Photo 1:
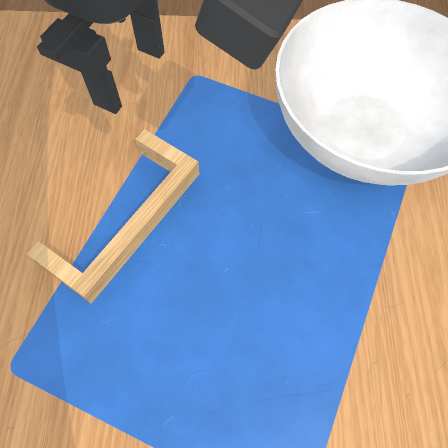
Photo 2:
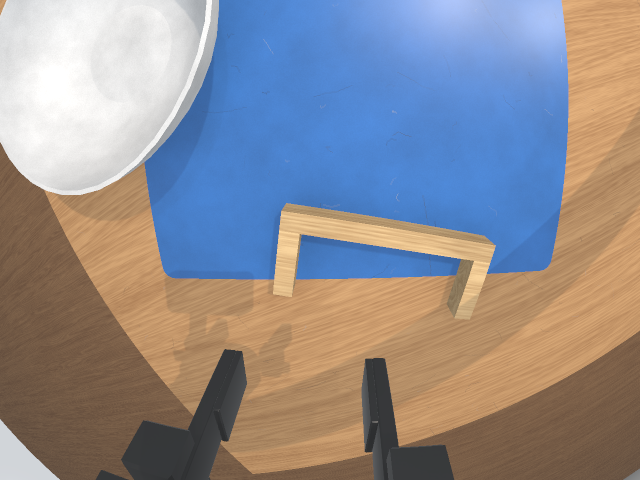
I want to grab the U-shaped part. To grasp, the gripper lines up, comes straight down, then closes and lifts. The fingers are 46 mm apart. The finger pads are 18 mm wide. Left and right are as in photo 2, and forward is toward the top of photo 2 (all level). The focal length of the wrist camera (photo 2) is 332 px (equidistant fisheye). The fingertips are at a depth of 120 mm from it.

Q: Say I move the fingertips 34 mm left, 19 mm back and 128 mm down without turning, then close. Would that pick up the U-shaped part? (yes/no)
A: yes

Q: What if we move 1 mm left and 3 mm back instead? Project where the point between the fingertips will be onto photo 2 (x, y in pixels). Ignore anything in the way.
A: [301, 377]

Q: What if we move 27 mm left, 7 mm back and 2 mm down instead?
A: [239, 376]
